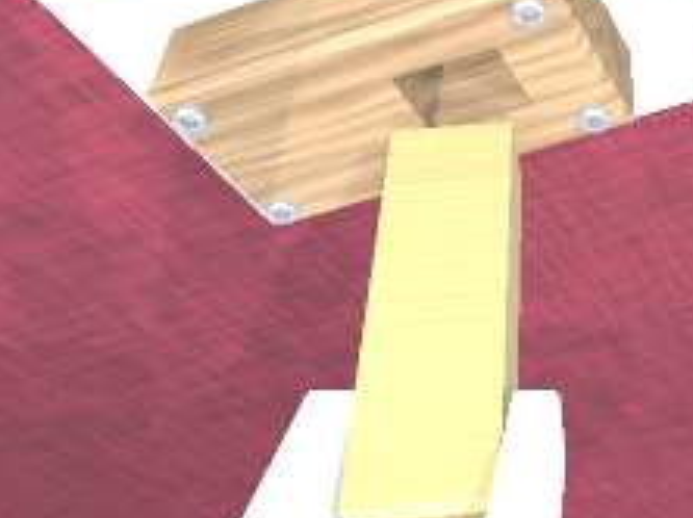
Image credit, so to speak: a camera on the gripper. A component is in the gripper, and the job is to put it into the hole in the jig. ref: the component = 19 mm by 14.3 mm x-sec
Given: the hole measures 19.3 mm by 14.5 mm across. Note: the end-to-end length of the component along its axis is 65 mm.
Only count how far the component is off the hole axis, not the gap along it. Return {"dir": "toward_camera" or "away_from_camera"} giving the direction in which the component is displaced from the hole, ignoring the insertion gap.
{"dir": "away_from_camera"}
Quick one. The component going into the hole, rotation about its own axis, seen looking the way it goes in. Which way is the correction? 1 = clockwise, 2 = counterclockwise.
2
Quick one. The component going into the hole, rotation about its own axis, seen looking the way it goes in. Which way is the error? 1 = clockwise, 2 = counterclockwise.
1
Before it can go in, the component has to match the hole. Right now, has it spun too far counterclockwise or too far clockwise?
clockwise
